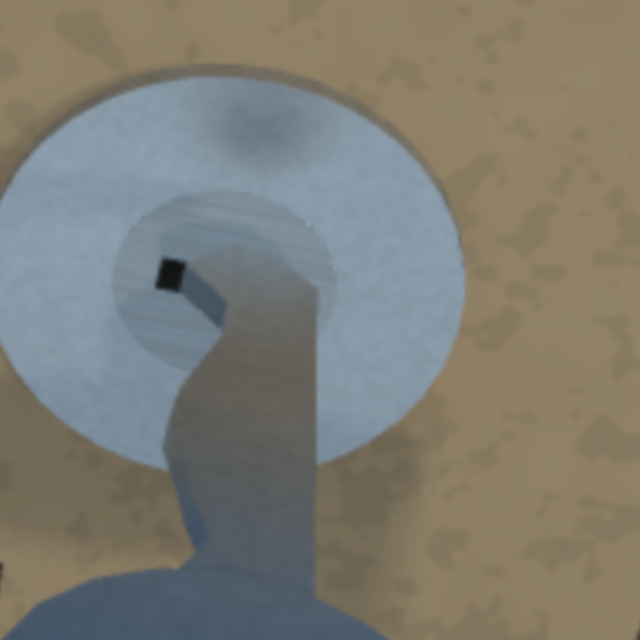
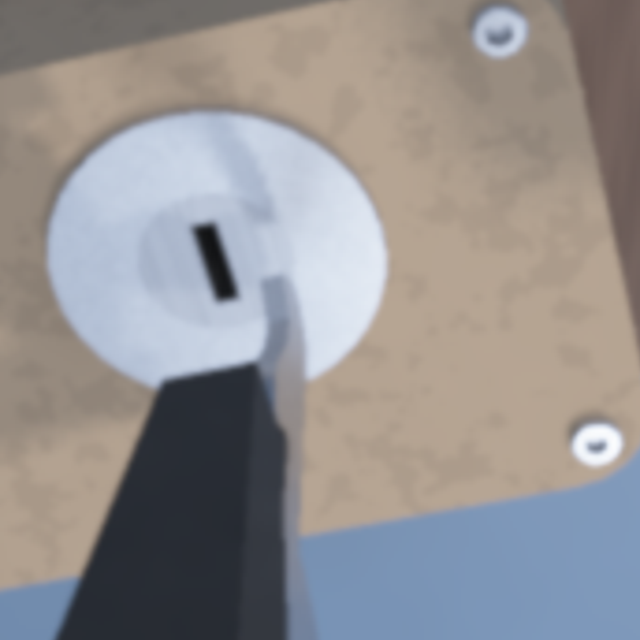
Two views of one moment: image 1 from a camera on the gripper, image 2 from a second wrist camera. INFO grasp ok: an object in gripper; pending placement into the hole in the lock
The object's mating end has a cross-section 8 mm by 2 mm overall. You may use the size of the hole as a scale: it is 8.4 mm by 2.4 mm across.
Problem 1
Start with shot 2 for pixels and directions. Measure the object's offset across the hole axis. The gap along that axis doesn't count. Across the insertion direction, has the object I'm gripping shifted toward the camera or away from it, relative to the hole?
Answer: It has shifted toward the camera.

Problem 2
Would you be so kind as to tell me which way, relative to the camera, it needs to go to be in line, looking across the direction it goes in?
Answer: Away from the camera

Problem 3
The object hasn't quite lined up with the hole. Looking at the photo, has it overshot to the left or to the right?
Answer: It has overshot to the right.
